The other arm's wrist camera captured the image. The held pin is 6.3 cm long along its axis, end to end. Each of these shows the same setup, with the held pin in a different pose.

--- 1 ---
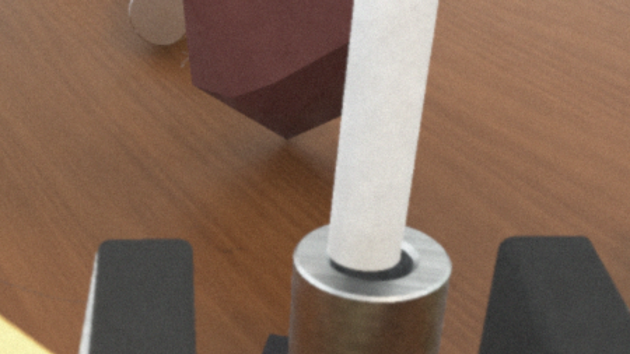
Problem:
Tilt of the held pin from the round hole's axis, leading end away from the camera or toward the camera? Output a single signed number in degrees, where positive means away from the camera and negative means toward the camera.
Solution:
-3
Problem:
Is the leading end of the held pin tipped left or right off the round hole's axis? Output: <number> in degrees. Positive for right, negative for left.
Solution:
-2
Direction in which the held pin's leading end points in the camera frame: [-0.04, 0.84, 0.54]

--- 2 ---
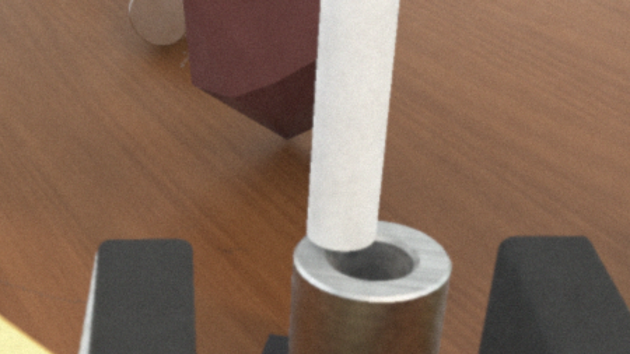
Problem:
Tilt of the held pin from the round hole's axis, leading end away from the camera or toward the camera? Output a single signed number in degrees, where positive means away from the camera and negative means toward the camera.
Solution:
0
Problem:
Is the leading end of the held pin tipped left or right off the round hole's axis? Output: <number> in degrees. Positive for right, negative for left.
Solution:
0
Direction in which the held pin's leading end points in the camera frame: [-0.01, 0.82, 0.58]

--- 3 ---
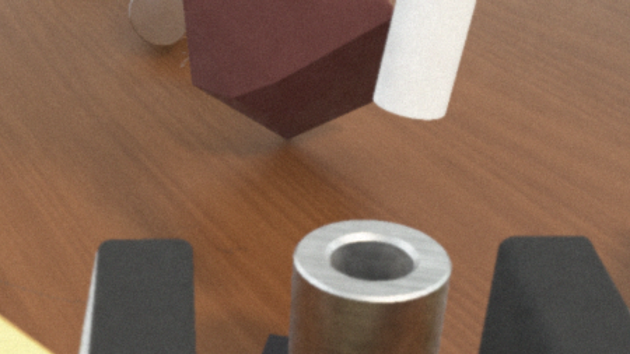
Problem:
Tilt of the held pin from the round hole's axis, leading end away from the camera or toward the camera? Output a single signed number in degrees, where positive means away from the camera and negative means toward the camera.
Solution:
-5
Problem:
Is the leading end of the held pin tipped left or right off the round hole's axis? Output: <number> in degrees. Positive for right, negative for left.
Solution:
-8
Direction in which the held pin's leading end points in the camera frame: [-0.15, 0.84, 0.52]

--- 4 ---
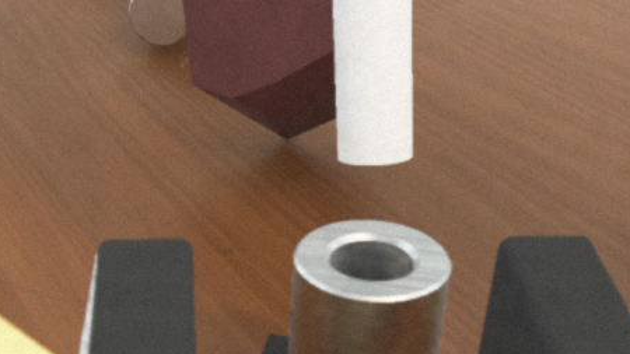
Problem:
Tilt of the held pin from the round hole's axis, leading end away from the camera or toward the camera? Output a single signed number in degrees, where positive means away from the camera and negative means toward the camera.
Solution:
-13
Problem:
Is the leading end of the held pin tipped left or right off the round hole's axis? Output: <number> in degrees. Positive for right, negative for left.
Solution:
7
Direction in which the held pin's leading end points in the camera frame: [0.07, 0.93, 0.36]

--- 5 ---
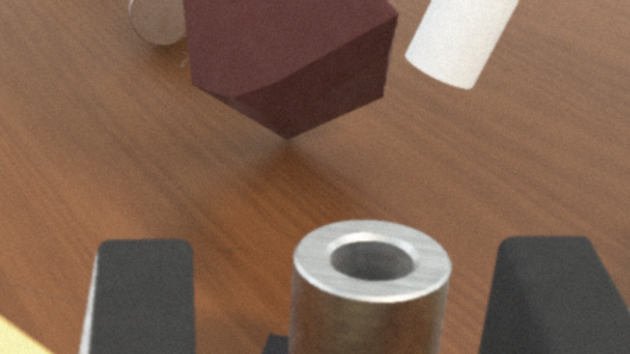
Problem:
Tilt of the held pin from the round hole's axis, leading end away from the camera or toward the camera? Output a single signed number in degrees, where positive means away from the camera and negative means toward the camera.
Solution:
-7
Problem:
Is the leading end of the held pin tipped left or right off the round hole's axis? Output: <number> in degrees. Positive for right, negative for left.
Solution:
-20
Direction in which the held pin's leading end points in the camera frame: [-0.37, 0.79, 0.49]

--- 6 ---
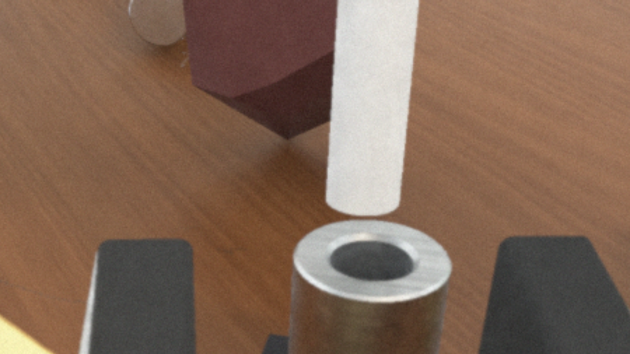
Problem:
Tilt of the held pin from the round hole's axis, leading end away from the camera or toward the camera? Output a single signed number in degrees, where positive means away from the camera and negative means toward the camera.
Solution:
-4
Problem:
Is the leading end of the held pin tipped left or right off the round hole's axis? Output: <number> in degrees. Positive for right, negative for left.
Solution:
1
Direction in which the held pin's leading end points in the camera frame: [-0.01, 0.85, 0.52]

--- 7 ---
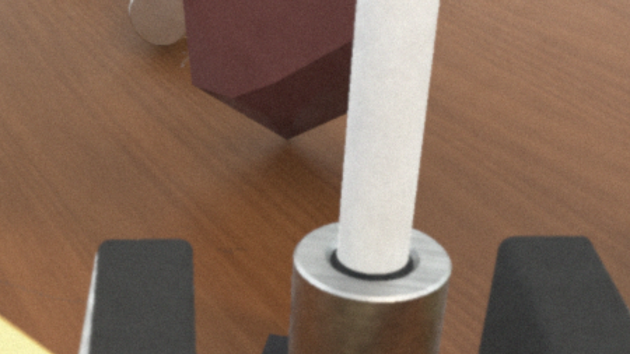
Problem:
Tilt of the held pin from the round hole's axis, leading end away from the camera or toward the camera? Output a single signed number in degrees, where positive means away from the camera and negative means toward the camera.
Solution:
0
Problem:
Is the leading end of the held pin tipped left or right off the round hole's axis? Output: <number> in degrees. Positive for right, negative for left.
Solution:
0
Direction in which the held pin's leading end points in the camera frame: [-0.01, 0.82, 0.58]

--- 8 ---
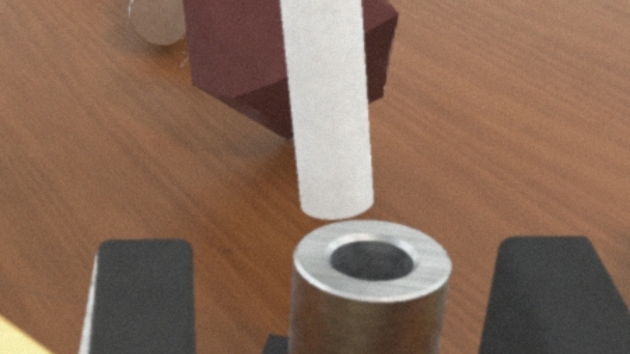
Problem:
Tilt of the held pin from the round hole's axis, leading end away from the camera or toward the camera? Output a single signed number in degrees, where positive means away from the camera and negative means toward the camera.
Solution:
0
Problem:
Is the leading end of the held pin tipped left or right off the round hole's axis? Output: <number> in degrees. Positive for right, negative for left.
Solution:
8
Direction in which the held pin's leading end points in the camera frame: [0.13, 0.82, 0.55]
